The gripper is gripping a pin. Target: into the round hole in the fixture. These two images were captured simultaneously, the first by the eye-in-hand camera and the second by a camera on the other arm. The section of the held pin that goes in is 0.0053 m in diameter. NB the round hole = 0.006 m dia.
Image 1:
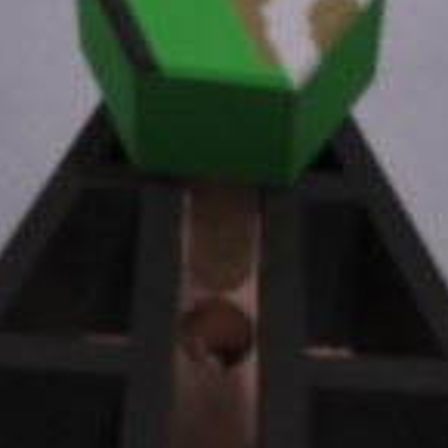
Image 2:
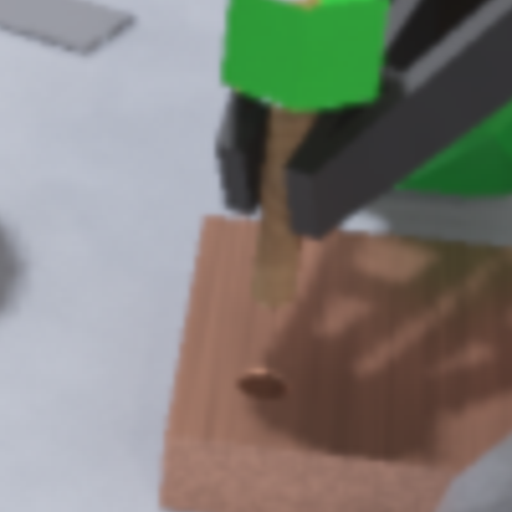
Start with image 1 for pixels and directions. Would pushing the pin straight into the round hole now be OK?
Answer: Yes. It's lined up and straight, so push it straight in.

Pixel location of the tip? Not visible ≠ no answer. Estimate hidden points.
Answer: (220, 266)

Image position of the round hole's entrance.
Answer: (217, 332)

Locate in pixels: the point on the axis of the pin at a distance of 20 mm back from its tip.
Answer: (223, 140)

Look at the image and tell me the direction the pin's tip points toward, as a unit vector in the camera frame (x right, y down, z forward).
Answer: [0.06, 0.63, 0.77]

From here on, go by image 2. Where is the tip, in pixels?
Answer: (272, 300)

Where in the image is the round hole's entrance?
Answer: (262, 384)

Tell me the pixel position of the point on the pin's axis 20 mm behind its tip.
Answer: (289, 153)

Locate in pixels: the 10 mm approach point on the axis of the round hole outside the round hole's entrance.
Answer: (270, 316)

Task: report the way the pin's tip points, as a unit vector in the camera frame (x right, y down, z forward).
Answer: [-0.02, 0.83, 0.56]

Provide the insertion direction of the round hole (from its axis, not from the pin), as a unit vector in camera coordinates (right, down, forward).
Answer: [-0.02, 0.83, 0.56]

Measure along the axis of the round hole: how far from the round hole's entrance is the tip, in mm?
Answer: 12 mm

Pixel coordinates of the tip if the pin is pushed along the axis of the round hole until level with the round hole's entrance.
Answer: (262, 384)

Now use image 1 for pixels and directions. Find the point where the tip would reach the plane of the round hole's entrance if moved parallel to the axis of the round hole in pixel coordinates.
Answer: (218, 332)
